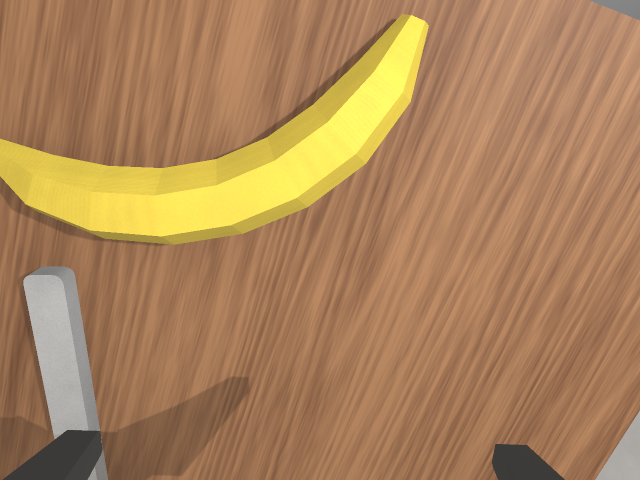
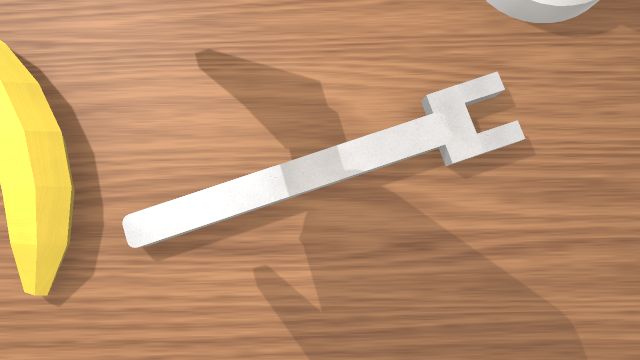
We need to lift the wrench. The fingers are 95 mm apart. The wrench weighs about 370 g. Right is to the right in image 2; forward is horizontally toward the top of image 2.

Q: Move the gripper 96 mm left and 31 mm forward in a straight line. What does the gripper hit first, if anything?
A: Nothing
